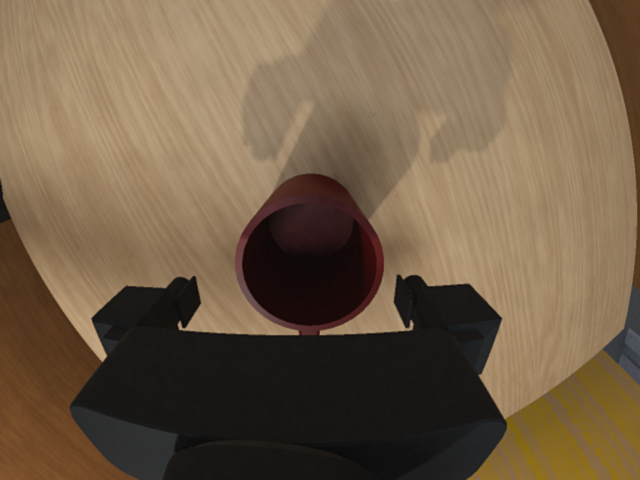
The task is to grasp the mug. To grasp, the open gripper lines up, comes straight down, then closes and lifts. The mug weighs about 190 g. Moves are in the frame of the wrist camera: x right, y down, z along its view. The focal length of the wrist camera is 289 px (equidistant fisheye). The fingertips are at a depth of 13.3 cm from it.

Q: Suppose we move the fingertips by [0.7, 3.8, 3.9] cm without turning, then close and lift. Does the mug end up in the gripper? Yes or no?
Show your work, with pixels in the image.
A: Open fingertips: [237, 338] and [387, 336]
Their height above the table: 6.5 cm
Way in: clear.
The fingers overlap it by 1.1 cm from their tips.
Width at the pads: 1.1 cm
Once gripped, the pads press on it head-on.
Weight: about 190 g
Center of mass: [310, 245], 5.0 cm horizontally from the middle of where it's gripped
The pads can hold that.
Answer: Yes

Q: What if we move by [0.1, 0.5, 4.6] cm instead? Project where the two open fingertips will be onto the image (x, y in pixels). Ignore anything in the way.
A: [229, 285] and [377, 284]

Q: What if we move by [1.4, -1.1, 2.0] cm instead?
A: [237, 263] and [411, 261]

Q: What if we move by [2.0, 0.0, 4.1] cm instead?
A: [255, 279] and [408, 276]

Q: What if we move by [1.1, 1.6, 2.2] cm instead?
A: [233, 312] and [402, 309]

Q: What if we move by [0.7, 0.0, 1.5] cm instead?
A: [221, 285] and [400, 283]

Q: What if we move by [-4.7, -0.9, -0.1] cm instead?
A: [123, 268] and [296, 271]

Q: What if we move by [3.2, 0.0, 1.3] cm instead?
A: [267, 287] and [445, 282]
